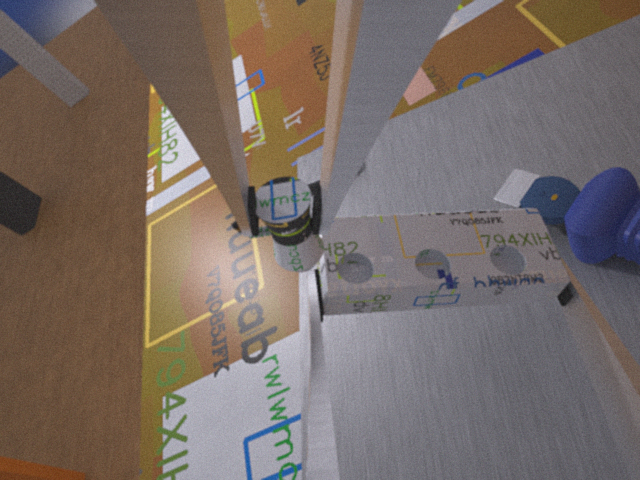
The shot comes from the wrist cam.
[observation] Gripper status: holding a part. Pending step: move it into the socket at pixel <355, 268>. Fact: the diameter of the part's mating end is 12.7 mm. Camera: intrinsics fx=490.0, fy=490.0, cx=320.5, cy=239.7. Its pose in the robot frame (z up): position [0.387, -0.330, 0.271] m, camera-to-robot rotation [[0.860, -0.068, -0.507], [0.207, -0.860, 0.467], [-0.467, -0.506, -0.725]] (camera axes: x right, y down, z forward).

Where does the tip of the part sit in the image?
(301, 258)
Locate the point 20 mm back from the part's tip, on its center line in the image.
(291, 226)
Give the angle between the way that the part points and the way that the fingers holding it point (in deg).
16.3
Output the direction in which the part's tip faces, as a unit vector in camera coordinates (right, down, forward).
[0.14, 0.55, 0.82]
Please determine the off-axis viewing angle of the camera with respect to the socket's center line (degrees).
34.2
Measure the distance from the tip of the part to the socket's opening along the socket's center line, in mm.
12
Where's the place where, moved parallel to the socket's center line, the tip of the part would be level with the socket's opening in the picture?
(301, 275)
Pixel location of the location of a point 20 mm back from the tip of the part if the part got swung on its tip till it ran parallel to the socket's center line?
(302, 223)
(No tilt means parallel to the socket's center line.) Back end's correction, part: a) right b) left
a
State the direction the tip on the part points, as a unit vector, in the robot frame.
[-0.33, -0.06, -0.94]
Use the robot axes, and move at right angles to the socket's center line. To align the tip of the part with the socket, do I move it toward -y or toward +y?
+y
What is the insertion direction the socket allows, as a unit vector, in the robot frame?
[-0.48, -0.15, -0.86]
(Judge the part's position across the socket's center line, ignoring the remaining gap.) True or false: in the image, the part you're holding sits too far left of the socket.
True
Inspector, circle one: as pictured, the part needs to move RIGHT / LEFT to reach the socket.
Right
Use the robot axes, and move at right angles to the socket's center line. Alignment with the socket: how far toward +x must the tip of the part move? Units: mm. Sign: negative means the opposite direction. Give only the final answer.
17
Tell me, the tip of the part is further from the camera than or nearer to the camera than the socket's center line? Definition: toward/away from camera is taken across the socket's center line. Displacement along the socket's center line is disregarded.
Nearer
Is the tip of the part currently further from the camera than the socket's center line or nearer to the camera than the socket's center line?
Nearer
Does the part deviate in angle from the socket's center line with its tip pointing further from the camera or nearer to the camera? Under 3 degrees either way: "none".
Further
